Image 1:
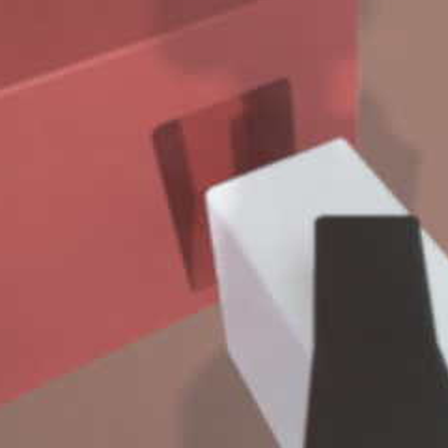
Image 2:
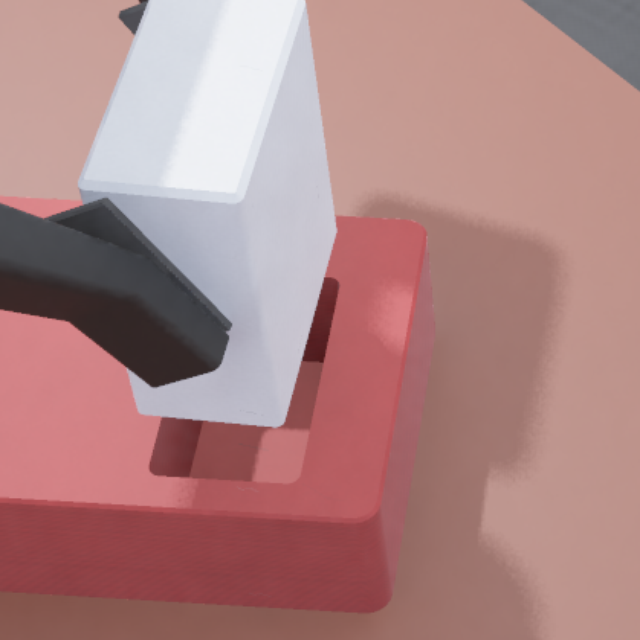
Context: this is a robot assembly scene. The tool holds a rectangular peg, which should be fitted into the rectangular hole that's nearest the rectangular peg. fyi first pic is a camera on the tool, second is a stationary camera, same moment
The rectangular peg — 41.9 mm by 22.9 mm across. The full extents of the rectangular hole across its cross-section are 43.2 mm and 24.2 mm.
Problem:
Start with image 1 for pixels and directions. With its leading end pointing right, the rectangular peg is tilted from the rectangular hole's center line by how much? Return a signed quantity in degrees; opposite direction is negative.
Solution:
0
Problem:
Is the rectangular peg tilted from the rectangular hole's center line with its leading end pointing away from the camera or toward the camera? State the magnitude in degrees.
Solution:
0 degrees
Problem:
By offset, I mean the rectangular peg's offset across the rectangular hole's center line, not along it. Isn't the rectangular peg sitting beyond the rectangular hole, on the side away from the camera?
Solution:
Yes
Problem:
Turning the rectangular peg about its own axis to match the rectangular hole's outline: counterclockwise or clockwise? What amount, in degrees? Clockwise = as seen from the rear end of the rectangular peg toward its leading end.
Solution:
counterclockwise, 3 degrees
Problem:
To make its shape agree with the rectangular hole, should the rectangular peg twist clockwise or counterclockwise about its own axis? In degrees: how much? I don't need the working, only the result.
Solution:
counterclockwise, 3 degrees
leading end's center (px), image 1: (279, 250)
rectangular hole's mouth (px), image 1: (237, 194)
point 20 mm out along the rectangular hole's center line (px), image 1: (290, 274)
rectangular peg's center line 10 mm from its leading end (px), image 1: (309, 293)
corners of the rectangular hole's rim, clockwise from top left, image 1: (148, 128), (290, 74), (303, 243), (191, 295)
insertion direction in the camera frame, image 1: [-0.49, -0.60, 0.63]
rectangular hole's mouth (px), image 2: (247, 372)
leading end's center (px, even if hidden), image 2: (241, 320)
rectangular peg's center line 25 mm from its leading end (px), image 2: (221, 215)
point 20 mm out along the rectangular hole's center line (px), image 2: (232, 294)
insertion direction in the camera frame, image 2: [-0.03, 0.66, 0.75]
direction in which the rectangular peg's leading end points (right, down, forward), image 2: [-0.03, 0.66, 0.75]
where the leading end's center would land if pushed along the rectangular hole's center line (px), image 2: (252, 375)
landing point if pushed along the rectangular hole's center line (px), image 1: (241, 194)
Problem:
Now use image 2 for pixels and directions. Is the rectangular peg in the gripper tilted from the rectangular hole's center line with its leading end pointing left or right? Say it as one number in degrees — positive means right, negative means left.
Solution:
0
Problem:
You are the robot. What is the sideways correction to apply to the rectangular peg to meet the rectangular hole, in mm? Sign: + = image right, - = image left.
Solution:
-0.6 mm
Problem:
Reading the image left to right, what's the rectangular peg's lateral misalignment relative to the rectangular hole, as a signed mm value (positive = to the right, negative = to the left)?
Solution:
+0.6 mm
